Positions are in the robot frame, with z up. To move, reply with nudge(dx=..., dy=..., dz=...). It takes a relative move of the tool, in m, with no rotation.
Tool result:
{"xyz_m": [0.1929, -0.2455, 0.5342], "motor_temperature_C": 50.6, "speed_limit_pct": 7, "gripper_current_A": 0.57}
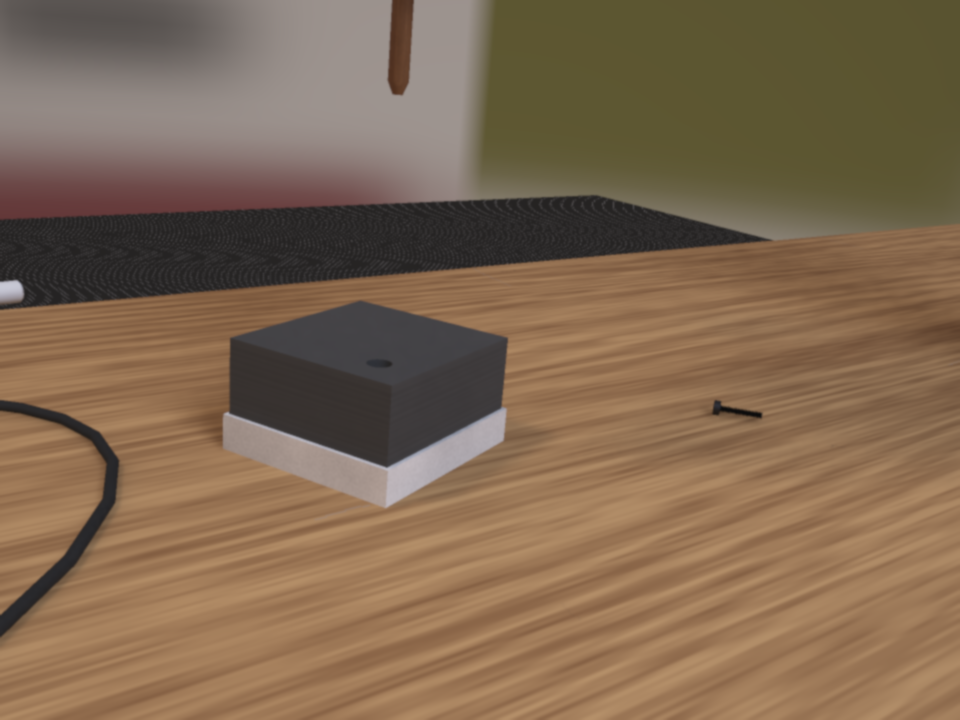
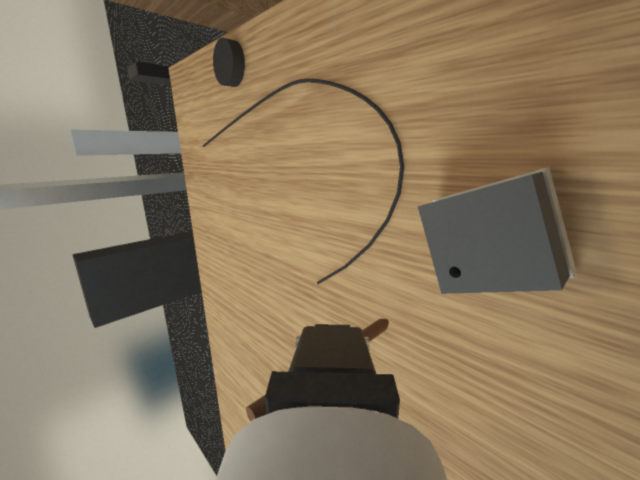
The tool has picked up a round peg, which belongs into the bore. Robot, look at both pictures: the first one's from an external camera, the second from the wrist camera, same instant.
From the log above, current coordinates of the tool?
[0.1929, -0.2455, 0.5342]
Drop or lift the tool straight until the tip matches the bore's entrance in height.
nudge(dx=0.0000, dy=0.0000, dz=-0.0771)
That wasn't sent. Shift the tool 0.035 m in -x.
nudge(dx=-0.0350, dy=0.0000, dz=0.0000)
